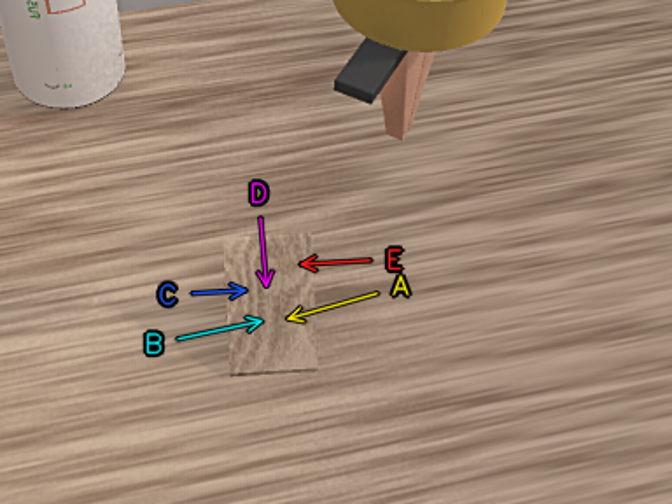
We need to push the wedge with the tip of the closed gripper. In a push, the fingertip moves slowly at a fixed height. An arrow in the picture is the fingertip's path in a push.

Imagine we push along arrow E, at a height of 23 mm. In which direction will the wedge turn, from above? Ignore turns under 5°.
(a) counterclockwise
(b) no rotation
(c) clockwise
a
